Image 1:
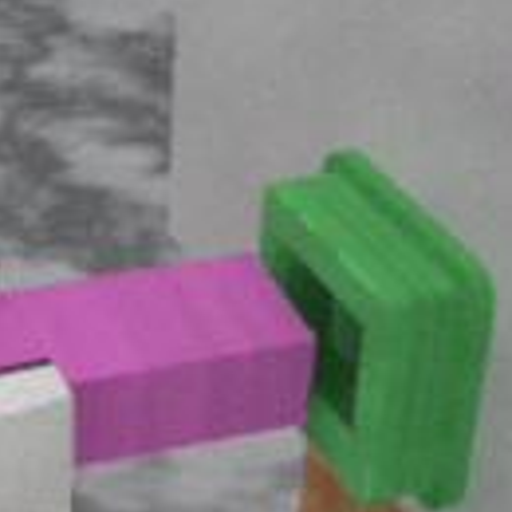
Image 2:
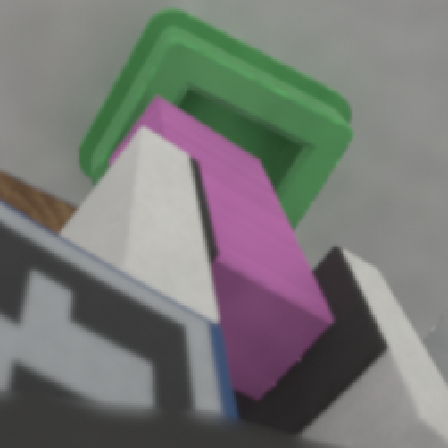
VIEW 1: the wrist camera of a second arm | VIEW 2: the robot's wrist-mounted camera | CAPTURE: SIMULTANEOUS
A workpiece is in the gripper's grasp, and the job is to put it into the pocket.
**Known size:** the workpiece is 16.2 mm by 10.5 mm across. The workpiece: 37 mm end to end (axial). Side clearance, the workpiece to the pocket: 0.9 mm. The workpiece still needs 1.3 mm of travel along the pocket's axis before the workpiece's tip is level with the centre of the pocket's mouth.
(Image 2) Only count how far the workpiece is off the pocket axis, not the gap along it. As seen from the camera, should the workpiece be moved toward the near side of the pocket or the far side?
far
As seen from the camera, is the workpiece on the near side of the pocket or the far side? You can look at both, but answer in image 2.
near
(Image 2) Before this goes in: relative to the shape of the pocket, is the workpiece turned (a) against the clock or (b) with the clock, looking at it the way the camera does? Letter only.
b
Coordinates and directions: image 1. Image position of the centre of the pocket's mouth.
[313, 342]
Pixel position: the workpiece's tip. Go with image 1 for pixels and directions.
[279, 336]
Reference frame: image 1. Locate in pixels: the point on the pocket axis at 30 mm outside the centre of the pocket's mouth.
[31, 392]
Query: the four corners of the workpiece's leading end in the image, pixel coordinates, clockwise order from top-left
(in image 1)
[253, 250], [318, 339], [305, 423], [243, 334]
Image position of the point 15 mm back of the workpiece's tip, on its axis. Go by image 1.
[144, 360]
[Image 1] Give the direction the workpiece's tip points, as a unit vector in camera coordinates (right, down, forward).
[0.94, -0.22, 0.28]
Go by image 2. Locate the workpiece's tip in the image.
[184, 159]
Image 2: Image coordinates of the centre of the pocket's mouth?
[225, 160]
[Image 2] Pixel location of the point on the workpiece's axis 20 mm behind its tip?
[202, 233]
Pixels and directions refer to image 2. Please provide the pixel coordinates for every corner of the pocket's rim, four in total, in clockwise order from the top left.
[189, 91], [305, 149], [258, 224], [142, 170]
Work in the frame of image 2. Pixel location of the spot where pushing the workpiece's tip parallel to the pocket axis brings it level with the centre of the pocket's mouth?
[183, 156]
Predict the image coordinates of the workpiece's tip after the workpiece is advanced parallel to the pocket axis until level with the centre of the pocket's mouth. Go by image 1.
[290, 334]
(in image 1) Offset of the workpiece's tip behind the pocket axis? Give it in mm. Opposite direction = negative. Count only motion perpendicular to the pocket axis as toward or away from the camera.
5
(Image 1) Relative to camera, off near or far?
Far
